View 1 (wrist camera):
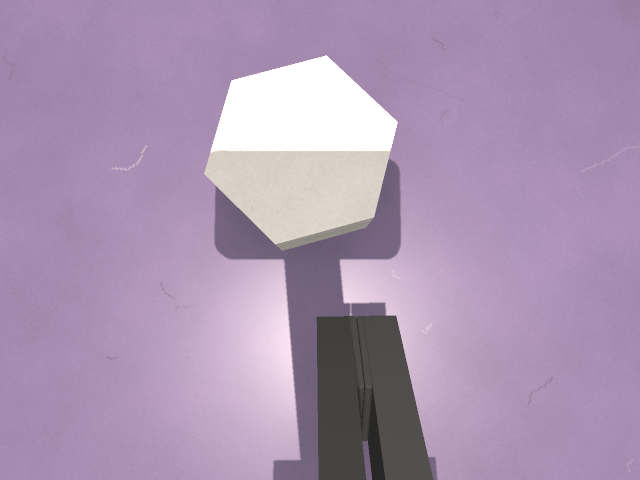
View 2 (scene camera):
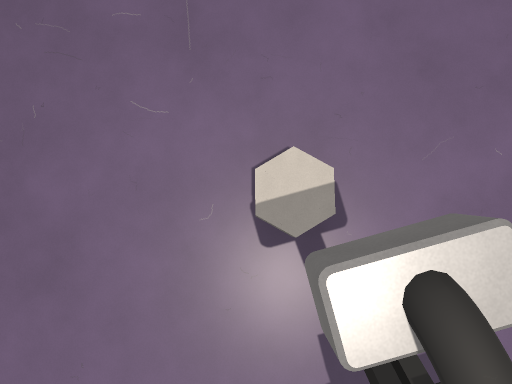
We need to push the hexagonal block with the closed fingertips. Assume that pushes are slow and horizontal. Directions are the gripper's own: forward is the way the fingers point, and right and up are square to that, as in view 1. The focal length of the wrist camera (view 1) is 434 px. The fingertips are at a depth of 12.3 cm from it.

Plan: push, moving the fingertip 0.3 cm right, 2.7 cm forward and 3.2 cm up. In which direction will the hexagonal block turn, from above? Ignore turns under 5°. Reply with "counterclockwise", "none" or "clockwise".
counterclockwise

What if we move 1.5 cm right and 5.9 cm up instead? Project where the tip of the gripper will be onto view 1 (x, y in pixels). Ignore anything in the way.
(438, 142)

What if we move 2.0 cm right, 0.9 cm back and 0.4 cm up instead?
(434, 356)

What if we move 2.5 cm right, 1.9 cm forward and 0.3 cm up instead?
(427, 289)
